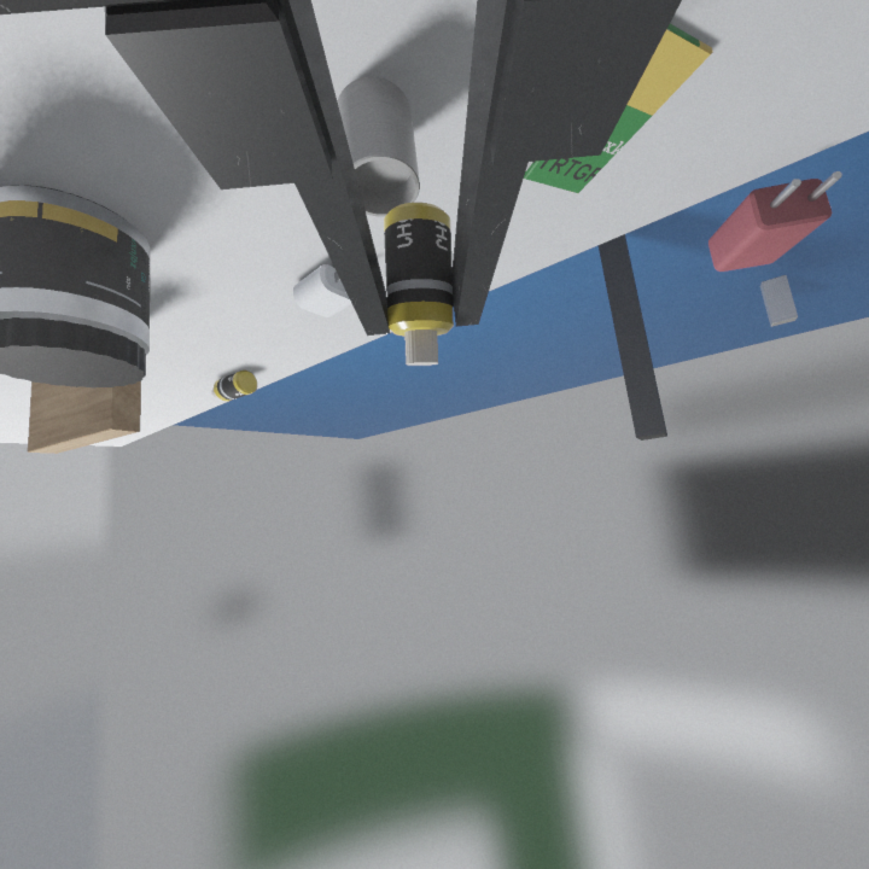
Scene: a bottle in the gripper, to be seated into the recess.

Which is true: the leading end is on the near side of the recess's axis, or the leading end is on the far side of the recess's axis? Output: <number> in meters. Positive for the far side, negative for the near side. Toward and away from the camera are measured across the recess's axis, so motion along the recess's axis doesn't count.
-0.0015
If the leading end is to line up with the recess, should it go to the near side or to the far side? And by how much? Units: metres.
Far side, 0.0015 m
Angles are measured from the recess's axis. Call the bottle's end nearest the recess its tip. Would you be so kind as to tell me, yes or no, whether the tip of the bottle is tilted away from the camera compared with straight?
No
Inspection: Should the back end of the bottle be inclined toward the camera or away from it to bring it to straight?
The back end should be inclined 15° toward the camera.
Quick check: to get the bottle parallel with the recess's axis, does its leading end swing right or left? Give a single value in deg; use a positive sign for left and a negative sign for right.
4
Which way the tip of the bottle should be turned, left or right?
It should be turned to the left.
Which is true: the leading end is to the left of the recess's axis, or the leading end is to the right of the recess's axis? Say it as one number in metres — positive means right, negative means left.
0.0122
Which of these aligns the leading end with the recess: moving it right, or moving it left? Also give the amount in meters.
Left, 0.0122 m
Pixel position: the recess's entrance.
[381, 189]
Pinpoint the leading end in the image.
[417, 216]
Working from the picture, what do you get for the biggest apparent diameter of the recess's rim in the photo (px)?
69 px
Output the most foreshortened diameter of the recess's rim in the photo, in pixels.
54 px
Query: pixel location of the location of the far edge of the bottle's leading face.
[417, 228]
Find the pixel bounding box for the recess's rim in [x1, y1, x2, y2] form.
[347, 160, 415, 214]
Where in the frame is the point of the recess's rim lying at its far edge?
[385, 214]
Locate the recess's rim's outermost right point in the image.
[415, 186]
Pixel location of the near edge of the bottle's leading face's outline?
[416, 202]
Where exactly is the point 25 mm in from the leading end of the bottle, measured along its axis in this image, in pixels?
[419, 285]
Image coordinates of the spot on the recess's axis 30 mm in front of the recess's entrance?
[388, 261]
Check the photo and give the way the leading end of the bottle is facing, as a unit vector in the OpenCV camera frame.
[-0.03, -1.00, -0.09]
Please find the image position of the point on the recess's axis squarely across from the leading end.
[384, 222]
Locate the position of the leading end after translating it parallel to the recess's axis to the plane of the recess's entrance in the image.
[413, 183]
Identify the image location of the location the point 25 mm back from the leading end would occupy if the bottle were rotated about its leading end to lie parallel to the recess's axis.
[424, 277]
